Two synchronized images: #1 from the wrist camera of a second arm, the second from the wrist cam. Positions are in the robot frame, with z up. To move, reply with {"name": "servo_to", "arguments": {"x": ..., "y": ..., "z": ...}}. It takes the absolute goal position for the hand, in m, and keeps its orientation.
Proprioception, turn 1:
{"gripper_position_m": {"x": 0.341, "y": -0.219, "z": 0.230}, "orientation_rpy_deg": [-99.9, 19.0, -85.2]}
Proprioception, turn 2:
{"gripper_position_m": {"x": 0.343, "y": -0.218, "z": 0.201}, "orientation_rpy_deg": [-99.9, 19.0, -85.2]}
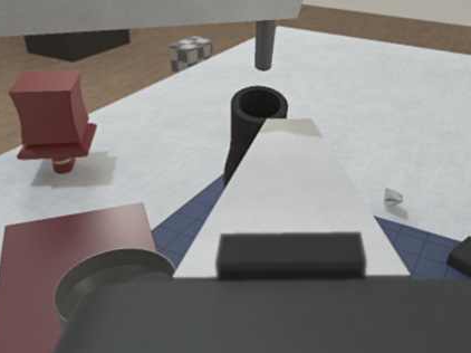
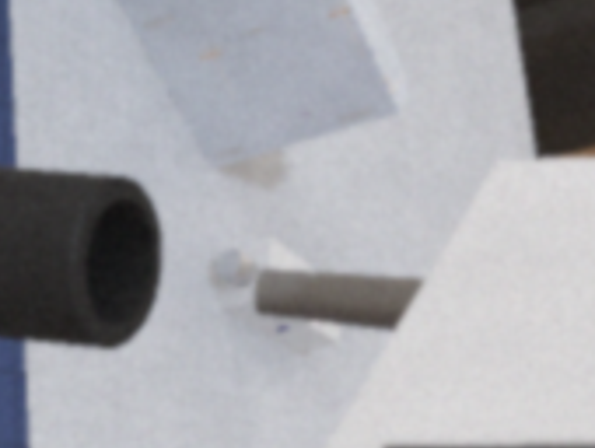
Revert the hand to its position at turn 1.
{"name": "servo_to", "arguments": {"x": 0.341, "y": -0.219, "z": 0.230}}
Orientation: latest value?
[-99.9, 19.0, -85.2]
